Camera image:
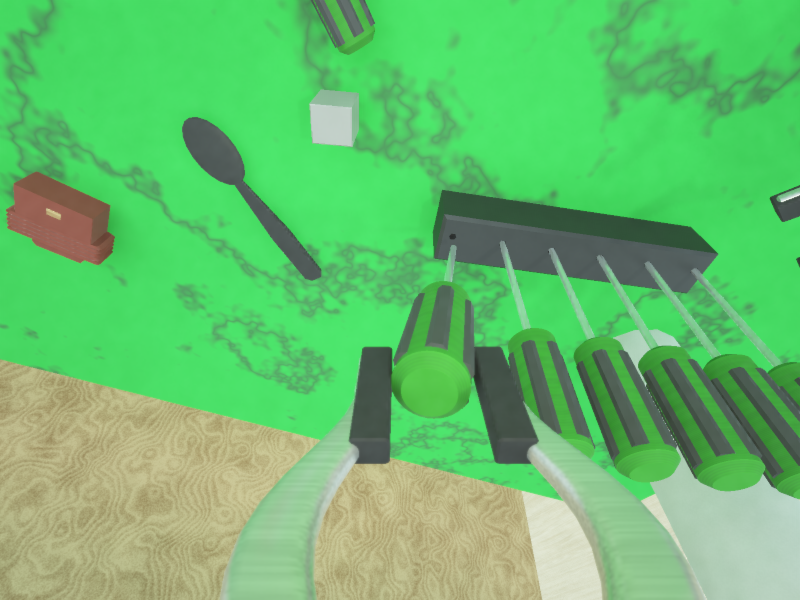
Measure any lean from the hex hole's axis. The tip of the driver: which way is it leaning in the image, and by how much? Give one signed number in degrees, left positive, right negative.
-4°

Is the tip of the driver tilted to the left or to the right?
The tip is tilted to the right.

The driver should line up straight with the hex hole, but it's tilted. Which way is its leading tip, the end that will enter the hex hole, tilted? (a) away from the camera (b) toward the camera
a
